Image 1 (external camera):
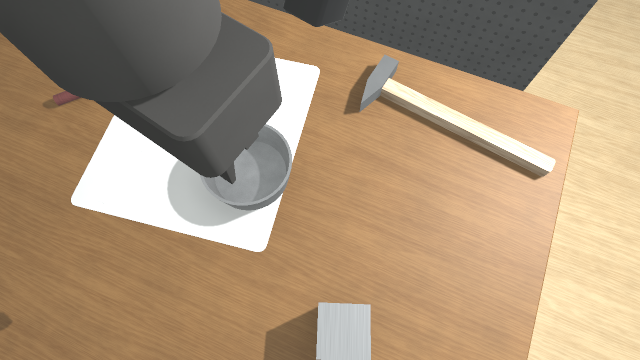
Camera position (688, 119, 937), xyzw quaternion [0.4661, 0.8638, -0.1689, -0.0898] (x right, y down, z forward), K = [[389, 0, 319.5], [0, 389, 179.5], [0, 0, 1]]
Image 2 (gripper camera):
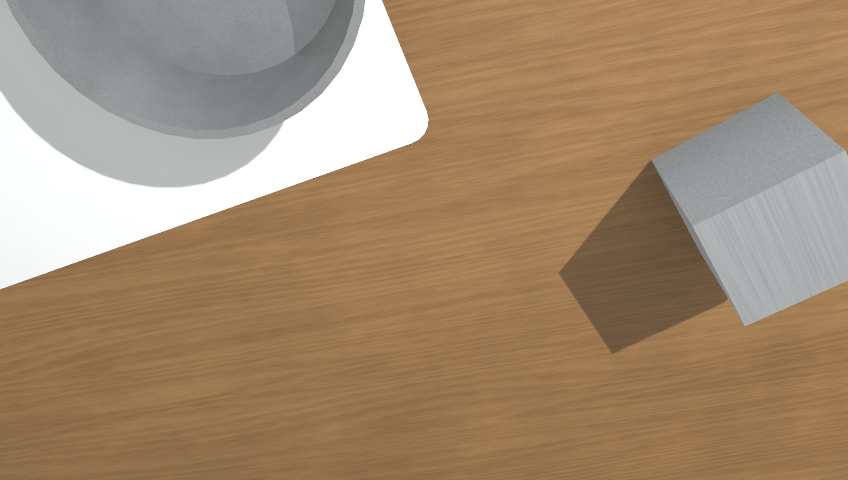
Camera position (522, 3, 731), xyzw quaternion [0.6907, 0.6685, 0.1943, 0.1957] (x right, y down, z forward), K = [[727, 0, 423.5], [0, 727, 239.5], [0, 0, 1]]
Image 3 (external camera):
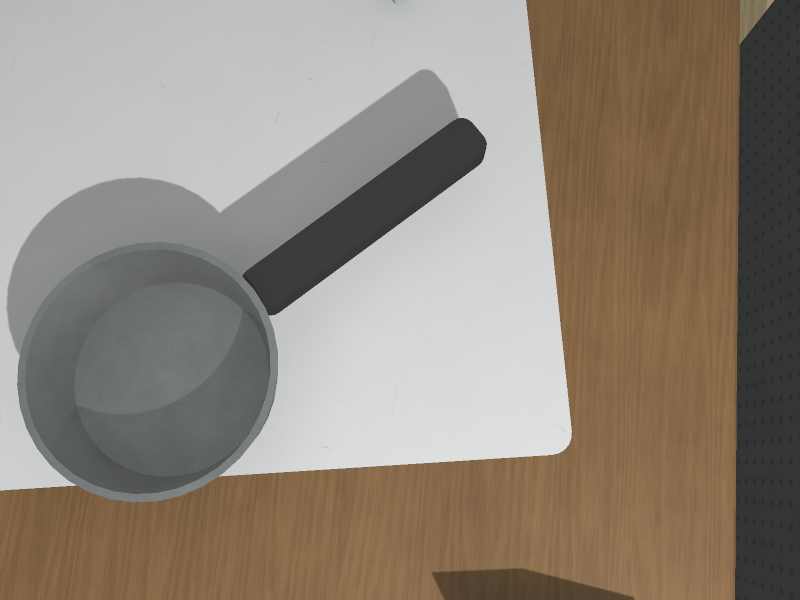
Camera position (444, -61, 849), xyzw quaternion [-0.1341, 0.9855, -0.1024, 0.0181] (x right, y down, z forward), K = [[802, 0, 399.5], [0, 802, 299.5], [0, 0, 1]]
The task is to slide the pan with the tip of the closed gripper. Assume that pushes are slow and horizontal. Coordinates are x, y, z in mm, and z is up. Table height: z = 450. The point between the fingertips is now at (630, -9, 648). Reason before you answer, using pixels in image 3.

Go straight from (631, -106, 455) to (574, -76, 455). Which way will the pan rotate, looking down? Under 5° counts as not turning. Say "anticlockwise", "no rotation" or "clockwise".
Center of mass: (186, 358)
Path: (74, 281) to (161, 367)
Looking along the push, its line passes 12 mm right of the center of mass.
Pushing on the right turns it counterclockwise.
Answer: anticlockwise
